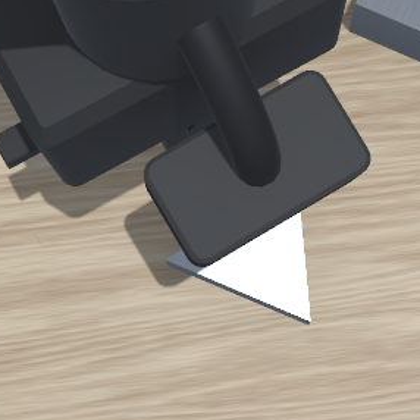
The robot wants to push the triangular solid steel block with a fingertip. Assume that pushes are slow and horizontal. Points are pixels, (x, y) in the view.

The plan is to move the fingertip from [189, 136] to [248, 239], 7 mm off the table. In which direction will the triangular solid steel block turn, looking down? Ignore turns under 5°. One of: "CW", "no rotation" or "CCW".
no rotation
